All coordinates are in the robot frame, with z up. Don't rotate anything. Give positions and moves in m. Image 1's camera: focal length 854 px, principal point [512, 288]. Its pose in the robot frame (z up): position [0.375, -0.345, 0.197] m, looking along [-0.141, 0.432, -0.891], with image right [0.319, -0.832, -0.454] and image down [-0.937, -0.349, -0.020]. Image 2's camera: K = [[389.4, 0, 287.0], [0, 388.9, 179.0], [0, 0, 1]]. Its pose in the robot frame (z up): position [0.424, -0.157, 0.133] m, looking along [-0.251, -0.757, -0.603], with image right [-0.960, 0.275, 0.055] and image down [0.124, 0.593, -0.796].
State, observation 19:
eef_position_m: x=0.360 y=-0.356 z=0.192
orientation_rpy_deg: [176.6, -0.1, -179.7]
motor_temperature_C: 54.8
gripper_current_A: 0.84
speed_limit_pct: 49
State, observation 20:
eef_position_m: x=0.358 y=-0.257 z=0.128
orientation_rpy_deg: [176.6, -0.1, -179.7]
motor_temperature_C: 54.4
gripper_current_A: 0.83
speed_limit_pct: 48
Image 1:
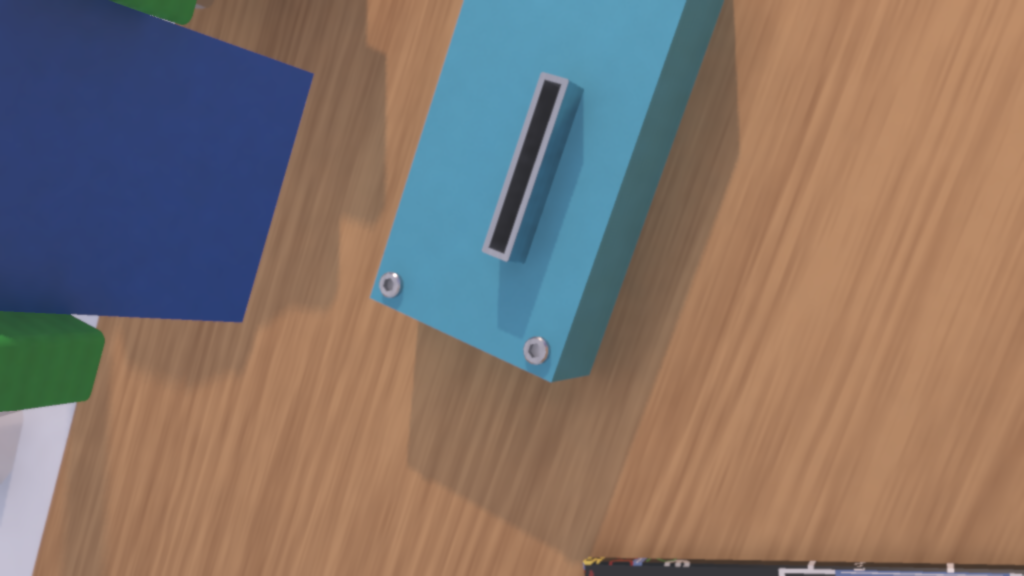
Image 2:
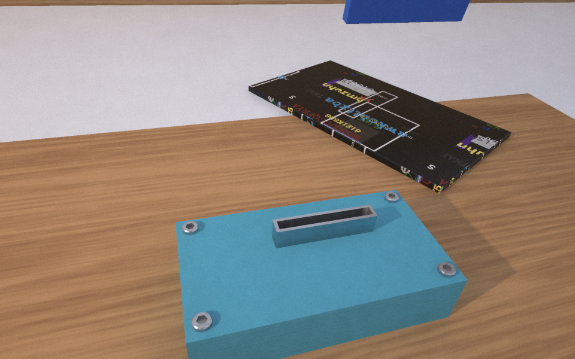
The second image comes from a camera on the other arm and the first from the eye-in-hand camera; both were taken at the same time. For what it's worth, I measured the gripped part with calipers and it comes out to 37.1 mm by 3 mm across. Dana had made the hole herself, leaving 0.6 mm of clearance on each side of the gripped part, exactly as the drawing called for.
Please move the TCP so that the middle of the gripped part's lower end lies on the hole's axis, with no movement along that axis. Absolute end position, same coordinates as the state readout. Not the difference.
x=0.373 y=-0.256 z=0.128
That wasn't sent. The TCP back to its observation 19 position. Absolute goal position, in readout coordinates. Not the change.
x=0.360 y=-0.356 z=0.192
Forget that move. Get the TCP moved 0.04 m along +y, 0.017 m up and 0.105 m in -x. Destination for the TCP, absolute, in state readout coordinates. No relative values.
x=0.253 y=-0.217 z=0.145
